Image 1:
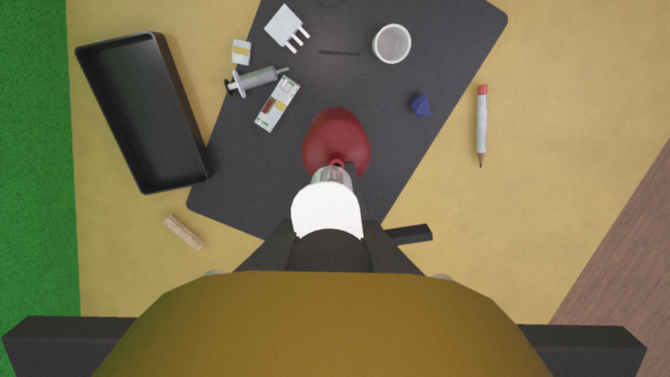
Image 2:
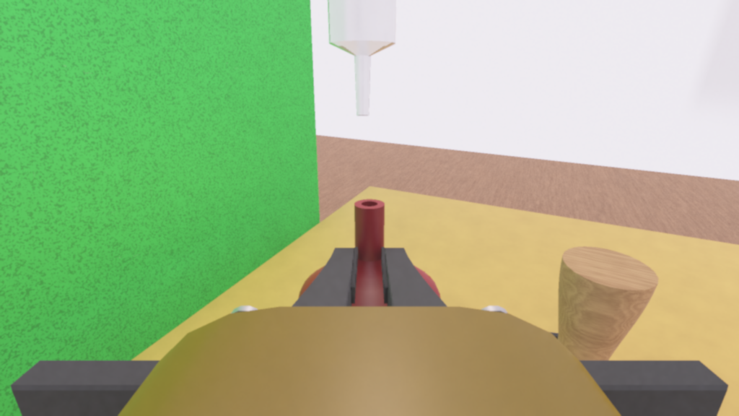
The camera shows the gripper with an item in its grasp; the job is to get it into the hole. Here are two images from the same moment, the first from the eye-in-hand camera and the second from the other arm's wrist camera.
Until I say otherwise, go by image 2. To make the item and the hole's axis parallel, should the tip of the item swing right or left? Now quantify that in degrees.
0.0°
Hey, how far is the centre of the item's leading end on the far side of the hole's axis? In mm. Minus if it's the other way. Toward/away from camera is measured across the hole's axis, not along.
5
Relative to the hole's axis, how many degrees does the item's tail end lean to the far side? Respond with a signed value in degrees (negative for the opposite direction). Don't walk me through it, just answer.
0.0
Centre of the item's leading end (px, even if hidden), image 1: (331, 172)
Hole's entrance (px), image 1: (336, 166)
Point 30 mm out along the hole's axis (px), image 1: (337, 184)
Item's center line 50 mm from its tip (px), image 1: (330, 214)
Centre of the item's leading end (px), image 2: (362, 115)
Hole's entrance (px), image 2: (369, 203)
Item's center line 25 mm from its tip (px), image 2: (362, 17)
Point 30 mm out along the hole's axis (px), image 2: (369, 98)
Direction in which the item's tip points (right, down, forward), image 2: [0.00, 0.94, 0.33]
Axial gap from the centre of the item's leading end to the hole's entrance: 25 mm
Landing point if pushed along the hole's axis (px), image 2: (363, 198)
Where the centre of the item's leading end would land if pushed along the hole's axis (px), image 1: (331, 159)
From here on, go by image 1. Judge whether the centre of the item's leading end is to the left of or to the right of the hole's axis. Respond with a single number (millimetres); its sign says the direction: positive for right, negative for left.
-3
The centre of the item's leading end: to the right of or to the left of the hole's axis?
Left
